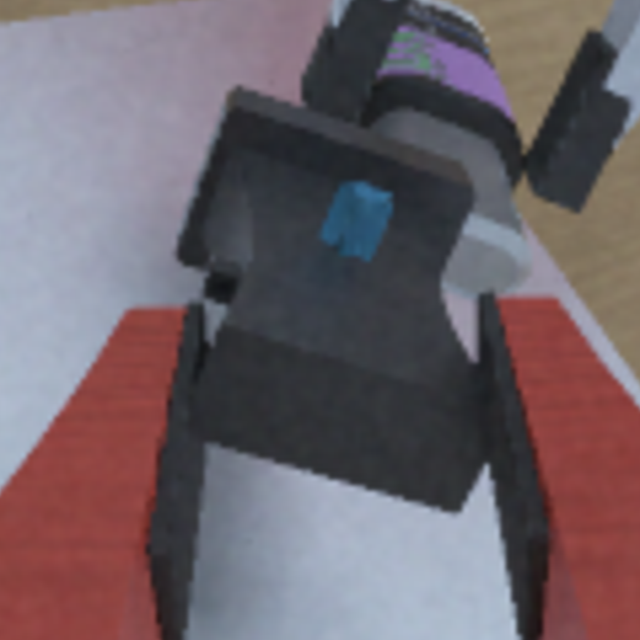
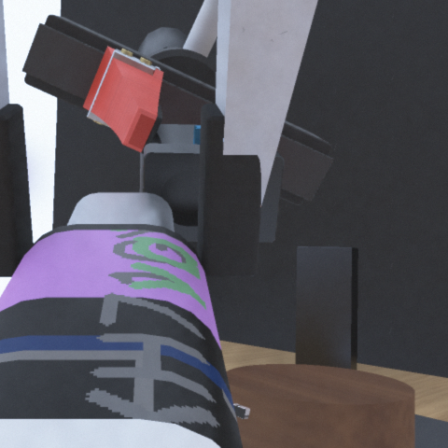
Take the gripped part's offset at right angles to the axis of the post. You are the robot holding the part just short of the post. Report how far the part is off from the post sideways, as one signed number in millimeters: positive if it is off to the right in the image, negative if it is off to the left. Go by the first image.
-15 mm
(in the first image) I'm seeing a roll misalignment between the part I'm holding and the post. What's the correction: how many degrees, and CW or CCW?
2° CW
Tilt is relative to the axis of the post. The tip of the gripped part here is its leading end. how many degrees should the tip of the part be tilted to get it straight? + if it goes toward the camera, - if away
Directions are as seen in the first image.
+3°
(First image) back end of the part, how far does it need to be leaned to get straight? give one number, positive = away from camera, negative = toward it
+3°
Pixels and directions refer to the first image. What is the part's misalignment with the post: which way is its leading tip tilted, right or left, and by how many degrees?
Left, 2 degrees
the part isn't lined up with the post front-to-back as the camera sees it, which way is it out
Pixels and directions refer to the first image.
forward, toward the camera
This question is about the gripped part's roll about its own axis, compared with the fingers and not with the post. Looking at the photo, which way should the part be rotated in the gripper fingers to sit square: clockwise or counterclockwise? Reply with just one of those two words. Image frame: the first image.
counterclockwise
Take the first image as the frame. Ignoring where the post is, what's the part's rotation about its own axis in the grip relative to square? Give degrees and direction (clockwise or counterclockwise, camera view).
23° clockwise
